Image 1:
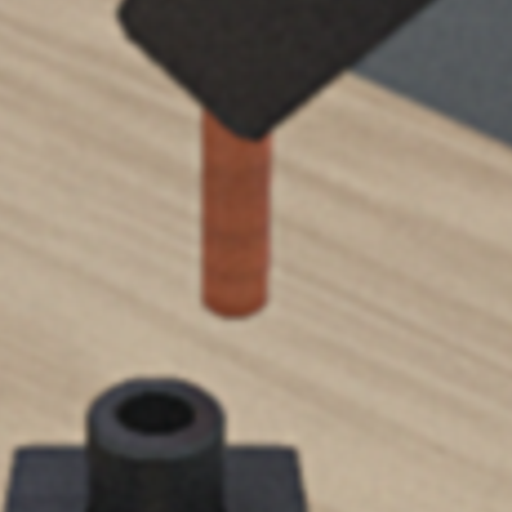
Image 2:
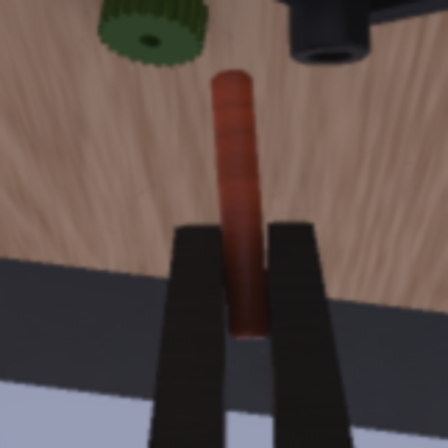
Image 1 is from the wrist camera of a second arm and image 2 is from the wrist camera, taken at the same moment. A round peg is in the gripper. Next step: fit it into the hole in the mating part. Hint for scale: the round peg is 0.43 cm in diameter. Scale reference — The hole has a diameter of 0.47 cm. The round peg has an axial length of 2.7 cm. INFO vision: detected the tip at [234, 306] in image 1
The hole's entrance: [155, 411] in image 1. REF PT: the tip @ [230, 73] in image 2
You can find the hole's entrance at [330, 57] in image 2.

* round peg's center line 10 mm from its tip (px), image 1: [236, 167]
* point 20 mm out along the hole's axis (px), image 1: [155, 106]
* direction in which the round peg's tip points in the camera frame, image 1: [0.01, 0.77, 0.64]
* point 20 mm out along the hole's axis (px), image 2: [336, 252]
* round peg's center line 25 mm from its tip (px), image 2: [248, 318]
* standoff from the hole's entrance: 1.5 mm
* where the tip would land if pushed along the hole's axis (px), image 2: [230, 58]
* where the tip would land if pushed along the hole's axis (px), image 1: [233, 327]

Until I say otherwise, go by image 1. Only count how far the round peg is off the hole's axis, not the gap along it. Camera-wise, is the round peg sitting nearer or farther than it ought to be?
farther

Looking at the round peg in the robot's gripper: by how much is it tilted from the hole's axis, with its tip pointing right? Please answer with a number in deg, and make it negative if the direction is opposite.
+1

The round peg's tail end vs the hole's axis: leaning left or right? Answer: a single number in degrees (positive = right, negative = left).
-1

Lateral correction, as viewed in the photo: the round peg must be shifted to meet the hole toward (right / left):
Left

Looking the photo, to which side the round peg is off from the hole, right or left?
Right

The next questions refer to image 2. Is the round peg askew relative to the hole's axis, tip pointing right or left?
left

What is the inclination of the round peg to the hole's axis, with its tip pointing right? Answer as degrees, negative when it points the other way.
-2
